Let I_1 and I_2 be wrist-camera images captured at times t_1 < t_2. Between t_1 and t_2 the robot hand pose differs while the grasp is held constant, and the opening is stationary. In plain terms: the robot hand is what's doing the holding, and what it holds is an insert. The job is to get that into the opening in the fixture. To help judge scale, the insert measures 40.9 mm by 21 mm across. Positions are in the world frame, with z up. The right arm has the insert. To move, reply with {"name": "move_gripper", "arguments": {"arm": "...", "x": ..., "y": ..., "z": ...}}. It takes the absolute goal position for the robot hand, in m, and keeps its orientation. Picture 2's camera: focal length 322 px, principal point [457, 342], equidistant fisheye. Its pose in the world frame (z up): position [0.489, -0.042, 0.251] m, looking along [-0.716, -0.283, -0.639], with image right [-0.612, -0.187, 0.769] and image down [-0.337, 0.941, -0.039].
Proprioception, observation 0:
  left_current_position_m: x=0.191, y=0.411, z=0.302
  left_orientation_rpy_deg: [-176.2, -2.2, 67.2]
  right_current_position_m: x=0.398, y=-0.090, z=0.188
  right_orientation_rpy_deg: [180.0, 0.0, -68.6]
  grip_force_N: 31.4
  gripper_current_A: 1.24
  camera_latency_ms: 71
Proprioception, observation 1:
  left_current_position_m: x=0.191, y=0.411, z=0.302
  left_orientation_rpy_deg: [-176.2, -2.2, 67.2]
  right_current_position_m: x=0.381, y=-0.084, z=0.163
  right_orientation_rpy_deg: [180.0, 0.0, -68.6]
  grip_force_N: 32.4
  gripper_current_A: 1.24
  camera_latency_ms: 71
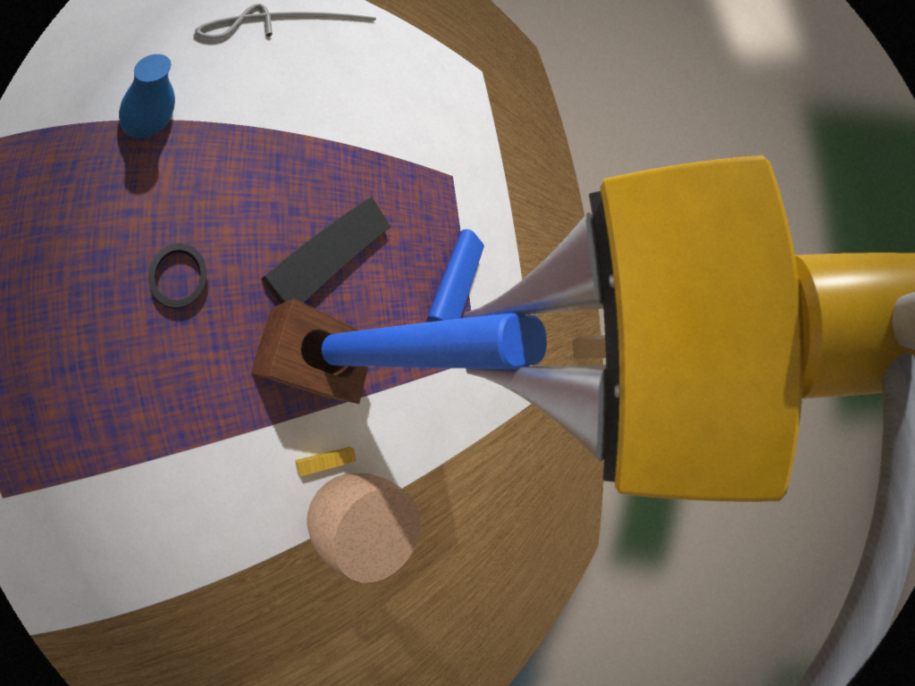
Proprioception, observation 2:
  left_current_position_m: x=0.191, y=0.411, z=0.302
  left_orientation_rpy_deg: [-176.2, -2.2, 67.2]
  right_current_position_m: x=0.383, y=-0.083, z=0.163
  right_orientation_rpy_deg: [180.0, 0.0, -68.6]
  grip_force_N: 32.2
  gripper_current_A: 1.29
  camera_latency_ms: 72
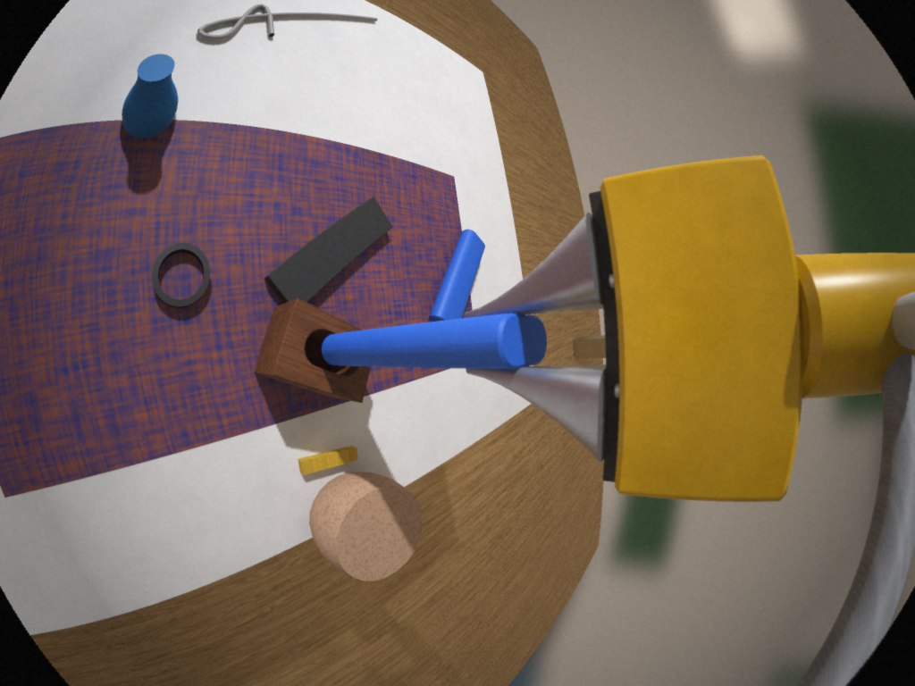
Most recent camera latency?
72 ms
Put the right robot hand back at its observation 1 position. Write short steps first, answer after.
Now at x=0.383, y=-0.083, z=0.163
Move by x=-0.002, y=-0.001, z=0.000
x: 0.383 - 0.002 = 0.381
y: -0.083 - 0.001 = -0.084
z: 0.163 + 0.000 = 0.163
Final answer: {"name": "move_gripper", "arguments": {"arm": "right", "x": 0.381, "y": -0.084, "z": 0.163}}
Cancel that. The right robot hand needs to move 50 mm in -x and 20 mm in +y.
{"name": "move_gripper", "arguments": {"arm": "right", "x": 0.333, "y": -0.063, "z": 0.163}}
